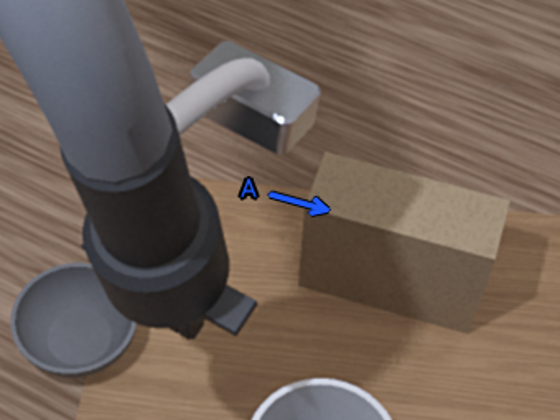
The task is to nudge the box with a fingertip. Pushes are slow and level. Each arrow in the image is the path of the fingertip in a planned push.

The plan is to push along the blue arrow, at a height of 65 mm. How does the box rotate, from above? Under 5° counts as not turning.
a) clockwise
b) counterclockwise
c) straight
c

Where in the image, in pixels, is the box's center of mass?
[398, 245]

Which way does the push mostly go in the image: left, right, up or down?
right

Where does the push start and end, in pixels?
From [271, 194] to [326, 209]
